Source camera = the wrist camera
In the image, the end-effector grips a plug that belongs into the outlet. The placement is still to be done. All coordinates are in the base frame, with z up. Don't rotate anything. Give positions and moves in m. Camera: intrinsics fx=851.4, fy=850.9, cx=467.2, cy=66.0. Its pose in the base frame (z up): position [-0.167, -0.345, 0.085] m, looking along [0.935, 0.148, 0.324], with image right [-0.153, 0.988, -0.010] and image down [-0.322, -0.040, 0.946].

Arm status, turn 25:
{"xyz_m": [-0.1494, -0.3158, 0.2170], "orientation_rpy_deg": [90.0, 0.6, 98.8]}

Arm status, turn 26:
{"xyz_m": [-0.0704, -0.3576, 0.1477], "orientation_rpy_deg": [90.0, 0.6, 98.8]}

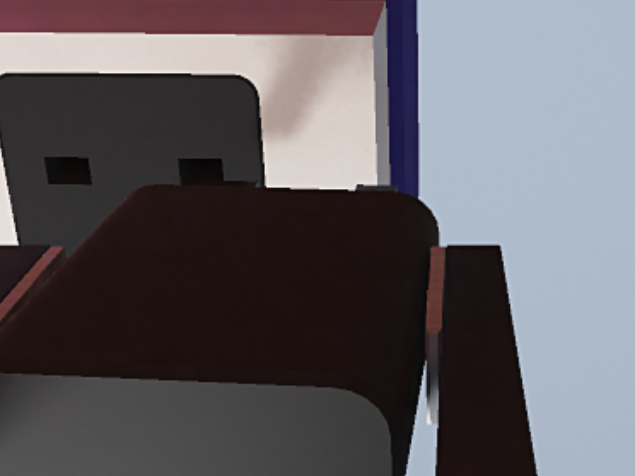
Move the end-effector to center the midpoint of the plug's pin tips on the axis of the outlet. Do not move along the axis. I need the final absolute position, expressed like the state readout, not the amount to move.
[-0.0658, -0.3872, 0.1473]
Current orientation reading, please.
[90.0, 0.6, 98.8]
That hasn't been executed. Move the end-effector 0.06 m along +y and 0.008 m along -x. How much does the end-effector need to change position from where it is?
[-0.0080, 0.0600, 0.0000]
